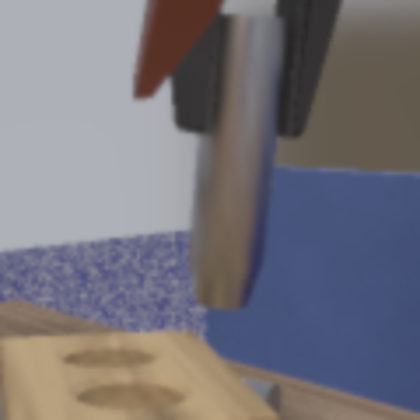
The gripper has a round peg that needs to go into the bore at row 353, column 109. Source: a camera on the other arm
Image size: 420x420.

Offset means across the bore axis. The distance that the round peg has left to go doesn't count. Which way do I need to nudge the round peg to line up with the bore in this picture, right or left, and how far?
Left, 28.3 mm
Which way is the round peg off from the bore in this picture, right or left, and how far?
Right, 28.3 mm
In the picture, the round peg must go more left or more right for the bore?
More left
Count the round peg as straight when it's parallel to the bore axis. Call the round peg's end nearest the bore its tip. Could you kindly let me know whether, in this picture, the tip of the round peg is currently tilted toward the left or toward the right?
The tip is tilted toward the left.
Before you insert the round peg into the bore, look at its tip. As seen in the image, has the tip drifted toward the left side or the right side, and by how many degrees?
The left side, 4.7 degrees
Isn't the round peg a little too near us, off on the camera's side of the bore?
No
